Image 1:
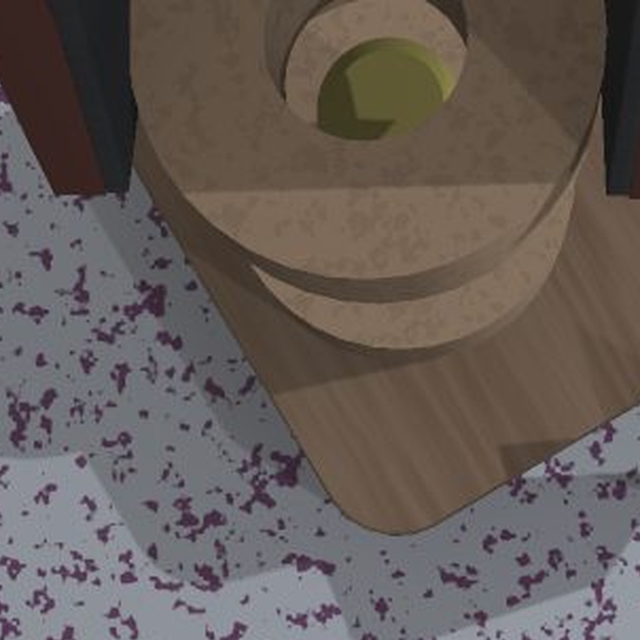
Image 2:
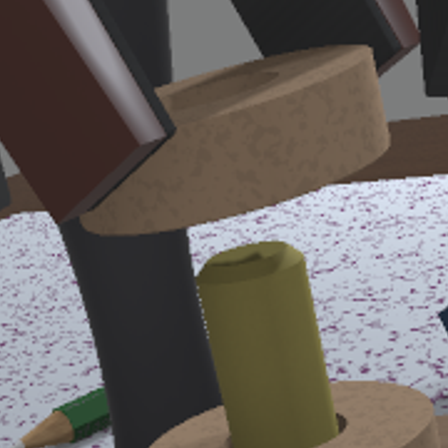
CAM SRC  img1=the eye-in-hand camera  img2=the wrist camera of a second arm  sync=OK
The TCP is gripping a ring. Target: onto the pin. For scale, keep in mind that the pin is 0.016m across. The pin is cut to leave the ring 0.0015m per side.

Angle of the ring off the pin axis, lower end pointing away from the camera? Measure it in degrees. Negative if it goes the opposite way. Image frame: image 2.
1

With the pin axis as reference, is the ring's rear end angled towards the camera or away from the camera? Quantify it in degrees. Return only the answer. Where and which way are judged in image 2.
Towards, 1°

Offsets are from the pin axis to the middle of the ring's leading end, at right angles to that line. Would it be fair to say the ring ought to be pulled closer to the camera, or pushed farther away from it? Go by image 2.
pushed

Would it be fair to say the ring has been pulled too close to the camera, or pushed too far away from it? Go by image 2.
pulled

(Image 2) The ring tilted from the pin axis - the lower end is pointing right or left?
Right

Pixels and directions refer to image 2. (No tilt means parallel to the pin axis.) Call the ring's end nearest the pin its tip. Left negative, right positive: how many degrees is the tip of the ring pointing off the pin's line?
2°

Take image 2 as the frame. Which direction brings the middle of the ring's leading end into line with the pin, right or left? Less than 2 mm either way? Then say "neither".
neither

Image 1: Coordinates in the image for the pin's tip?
(388, 105)

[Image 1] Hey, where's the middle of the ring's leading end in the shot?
(378, 83)

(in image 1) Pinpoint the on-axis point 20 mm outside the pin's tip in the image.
(377, 41)

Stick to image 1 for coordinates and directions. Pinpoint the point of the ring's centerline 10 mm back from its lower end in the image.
(368, 48)

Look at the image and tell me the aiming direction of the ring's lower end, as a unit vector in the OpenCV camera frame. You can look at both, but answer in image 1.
[0.05, -0.02, 1.00]

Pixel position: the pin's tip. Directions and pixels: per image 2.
(246, 253)

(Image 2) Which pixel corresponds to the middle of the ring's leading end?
(233, 182)

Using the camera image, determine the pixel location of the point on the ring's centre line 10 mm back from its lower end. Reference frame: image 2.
(216, 112)

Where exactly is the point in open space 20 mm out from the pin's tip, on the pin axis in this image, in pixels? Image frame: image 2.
(217, 114)

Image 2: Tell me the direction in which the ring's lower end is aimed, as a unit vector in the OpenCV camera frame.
[0.27, 0.89, 0.37]

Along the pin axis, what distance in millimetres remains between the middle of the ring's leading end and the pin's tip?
10.4 mm

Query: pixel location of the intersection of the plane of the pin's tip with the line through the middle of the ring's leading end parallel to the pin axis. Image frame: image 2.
(248, 254)

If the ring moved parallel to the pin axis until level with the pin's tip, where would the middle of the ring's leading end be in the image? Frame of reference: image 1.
(384, 113)

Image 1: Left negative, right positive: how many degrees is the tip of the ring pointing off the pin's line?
2°

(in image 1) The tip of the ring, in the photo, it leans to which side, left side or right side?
right

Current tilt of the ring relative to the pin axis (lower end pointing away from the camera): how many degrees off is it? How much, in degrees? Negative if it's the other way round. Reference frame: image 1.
-1

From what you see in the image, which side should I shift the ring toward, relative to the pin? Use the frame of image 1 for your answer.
The right

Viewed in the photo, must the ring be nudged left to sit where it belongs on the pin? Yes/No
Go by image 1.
No
